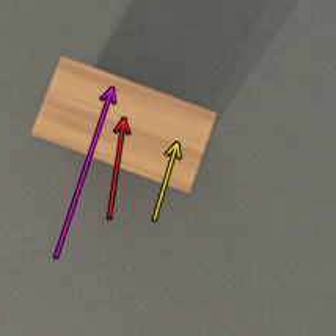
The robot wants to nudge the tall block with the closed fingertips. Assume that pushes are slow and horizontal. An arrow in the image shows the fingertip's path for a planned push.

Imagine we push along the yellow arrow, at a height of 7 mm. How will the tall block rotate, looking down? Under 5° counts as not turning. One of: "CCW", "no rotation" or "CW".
CCW
